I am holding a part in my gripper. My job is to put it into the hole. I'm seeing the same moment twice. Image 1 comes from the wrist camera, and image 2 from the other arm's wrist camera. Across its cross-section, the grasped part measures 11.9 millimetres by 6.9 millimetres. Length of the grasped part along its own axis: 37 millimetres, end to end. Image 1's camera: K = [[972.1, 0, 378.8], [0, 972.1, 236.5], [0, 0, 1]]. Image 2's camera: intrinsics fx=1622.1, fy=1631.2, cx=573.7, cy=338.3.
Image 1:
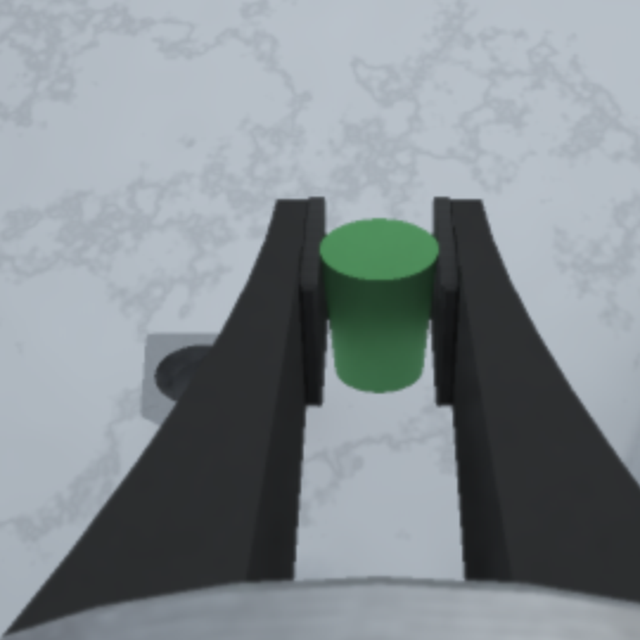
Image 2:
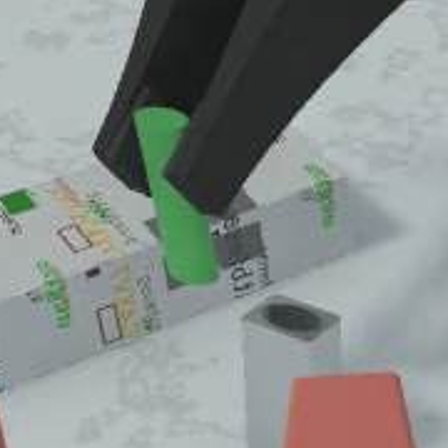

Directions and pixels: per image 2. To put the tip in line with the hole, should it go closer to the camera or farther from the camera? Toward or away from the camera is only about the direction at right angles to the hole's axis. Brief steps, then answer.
Image 2: tip at (193, 273), hole at (291, 317)
Image 1: tip at (379, 368), hole at (203, 375)
Let g be the gap along the axis, d the offset away from image 2's camera, and s the offset to the right in image 2
s ≈ -19.2 mm
In image 2 it looks 9.4 mm out along the axis: 0.85 g + 0.53 d + 0.02 s = 9.4
In image 1 it looks -17.0 mm out along the axis: 0.26 g - 0.94 d + 0.2 s = -17.0
Solving: g = 2.4 mm, d = 14.7 mm
Answer: closer
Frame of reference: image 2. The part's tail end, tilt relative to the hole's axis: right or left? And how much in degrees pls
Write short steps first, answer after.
Tip at (193, 273)
30 mm back along its center line: (167, 149)
If it were straight, that would be at (185, 140)
The difference has a component of 18.0 px left
At about 5.28 px/mm, that's 18.0 / 5.28 = 3.4 mm
Its tail end leans asin(3.4 / 30) = 7° that way, so its tip points right
Answer: left, 7°
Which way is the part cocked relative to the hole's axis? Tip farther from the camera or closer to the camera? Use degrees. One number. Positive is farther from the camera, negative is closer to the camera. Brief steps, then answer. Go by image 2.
If it were straight, the part would be seen about 60° from end-on
It's seen about 54° from end-on
Its tail end leans 60 - 54 = 6° closer to the camera, so its tip points farther from the camera
Answer: 6
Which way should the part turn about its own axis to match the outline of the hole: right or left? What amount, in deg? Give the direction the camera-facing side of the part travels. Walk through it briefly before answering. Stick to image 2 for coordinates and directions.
Across its tip, its midline runs from (170, 265) to (216, 280)
Matched to the hole, that would run from (170, 265) to (216, 280)
So it's rolled about 0°
Answer: 0°
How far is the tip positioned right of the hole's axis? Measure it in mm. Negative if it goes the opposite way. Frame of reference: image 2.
-19.2
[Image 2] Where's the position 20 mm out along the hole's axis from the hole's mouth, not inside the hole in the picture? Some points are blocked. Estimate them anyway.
(289, 229)
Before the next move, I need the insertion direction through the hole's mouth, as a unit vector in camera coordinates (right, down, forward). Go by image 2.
[-0.07, 0.84, 0.54]
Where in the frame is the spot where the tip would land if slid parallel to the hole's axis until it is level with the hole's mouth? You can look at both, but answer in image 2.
(194, 283)
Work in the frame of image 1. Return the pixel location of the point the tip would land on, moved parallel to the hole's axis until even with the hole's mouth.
(379, 371)
